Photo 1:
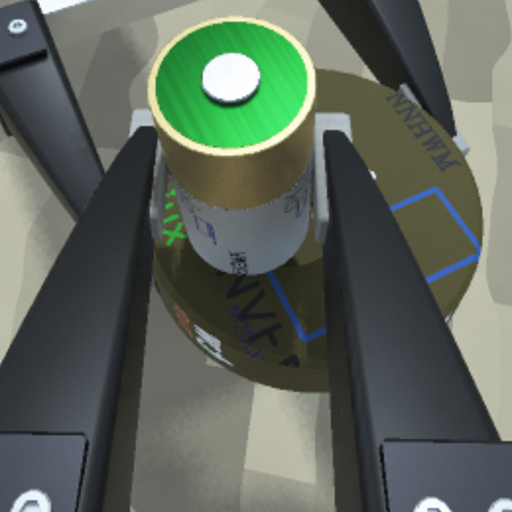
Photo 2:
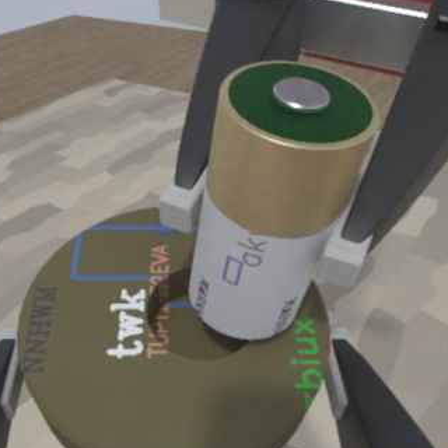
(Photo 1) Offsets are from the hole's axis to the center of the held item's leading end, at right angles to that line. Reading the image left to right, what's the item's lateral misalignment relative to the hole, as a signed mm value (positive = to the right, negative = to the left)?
-8.0 mm

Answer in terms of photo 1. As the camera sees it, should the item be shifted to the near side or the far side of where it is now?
the far side

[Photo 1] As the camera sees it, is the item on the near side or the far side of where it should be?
the near side

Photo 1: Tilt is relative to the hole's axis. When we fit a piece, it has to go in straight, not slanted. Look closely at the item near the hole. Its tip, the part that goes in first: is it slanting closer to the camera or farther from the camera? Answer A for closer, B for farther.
B

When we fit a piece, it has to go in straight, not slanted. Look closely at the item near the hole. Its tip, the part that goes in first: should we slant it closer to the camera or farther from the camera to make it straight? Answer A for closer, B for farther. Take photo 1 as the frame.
A

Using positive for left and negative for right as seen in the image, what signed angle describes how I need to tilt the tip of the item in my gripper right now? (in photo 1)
2°

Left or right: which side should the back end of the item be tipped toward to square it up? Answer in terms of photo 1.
Right

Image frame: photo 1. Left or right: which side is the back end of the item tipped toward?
Left
